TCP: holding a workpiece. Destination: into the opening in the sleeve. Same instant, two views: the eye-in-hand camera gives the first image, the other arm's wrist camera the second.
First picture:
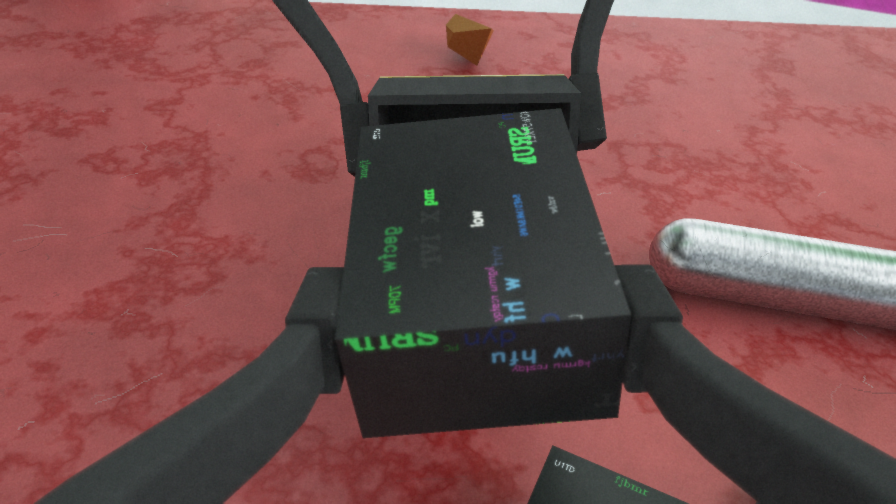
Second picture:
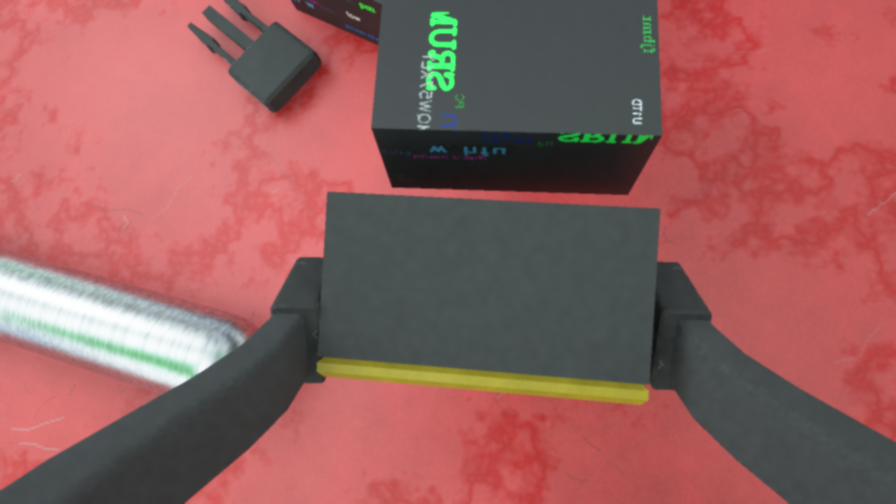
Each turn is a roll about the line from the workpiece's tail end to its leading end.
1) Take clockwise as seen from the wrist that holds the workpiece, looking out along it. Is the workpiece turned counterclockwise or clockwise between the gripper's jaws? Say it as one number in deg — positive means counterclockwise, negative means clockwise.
4
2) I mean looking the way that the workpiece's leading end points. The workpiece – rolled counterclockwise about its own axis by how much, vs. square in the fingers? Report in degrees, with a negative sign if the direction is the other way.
4
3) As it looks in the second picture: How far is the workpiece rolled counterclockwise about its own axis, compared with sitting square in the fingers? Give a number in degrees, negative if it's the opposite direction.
-4
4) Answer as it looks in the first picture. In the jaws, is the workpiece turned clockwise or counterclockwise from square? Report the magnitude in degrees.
counterclockwise, 4°
